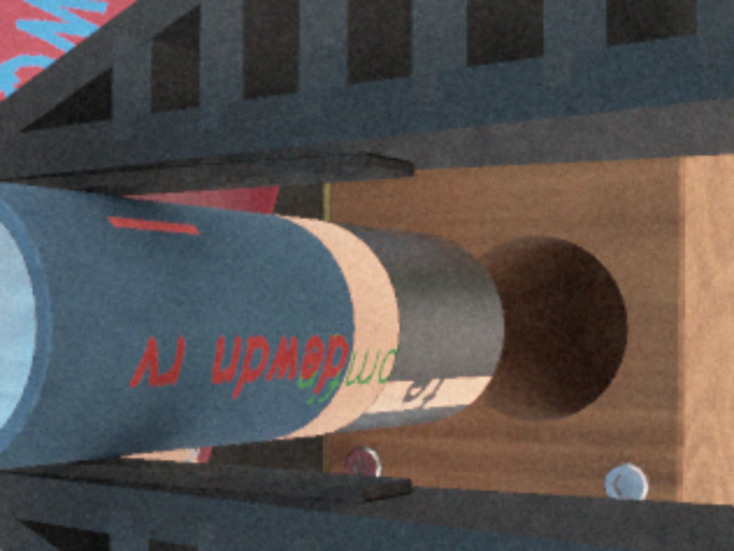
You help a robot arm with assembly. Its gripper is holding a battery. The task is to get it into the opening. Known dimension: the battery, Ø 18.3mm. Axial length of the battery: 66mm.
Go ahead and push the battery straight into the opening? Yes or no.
Yes. It's lined up and straight, so slide it straight in.
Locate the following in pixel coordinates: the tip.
[414, 328]
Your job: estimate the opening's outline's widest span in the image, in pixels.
186 px
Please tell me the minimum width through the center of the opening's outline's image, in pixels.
179 px
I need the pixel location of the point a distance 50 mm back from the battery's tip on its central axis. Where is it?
[87, 326]
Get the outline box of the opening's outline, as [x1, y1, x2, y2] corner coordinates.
[448, 236, 627, 421]
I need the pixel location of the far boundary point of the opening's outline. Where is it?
[447, 328]
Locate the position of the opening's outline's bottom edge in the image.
[533, 421]
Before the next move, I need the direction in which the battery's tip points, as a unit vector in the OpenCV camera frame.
[0.62, 0.00, 0.78]
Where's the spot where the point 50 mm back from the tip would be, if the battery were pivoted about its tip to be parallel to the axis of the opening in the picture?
[87, 326]
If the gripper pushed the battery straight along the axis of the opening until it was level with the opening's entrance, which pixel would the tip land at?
[533, 328]
